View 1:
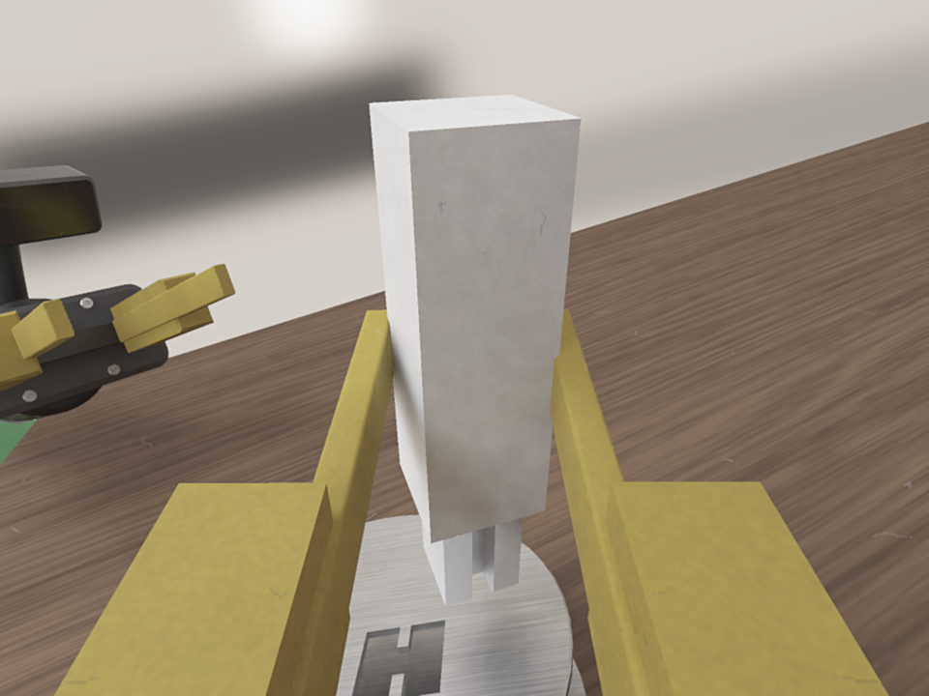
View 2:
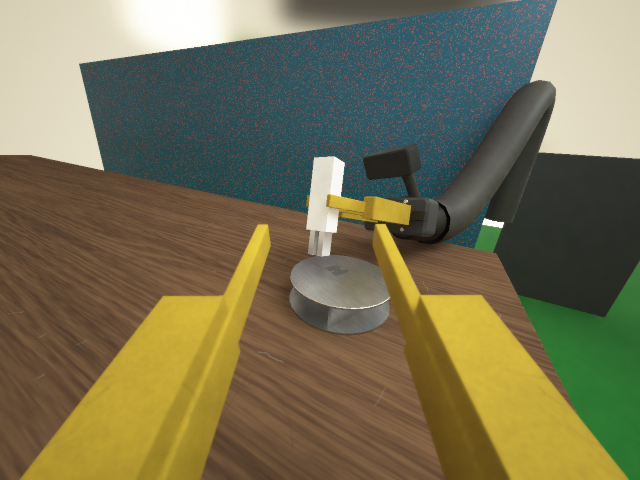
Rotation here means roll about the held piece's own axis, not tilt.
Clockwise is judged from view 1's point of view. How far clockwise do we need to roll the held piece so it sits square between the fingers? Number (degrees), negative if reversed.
20
